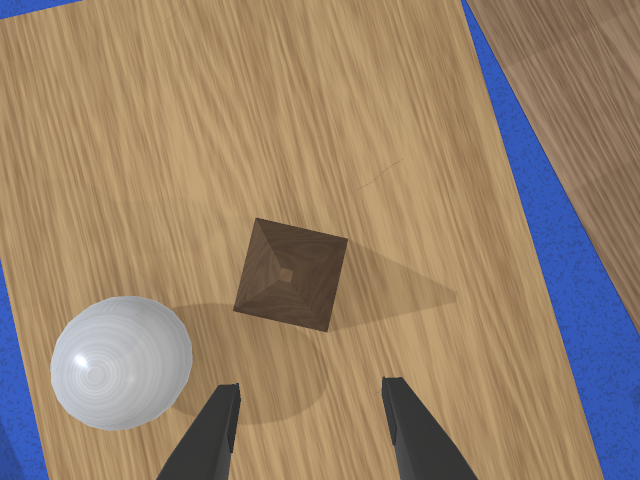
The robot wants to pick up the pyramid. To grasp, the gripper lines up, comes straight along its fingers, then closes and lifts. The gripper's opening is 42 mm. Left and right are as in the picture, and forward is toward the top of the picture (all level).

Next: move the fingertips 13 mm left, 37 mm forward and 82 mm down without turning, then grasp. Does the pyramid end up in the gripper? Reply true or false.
true
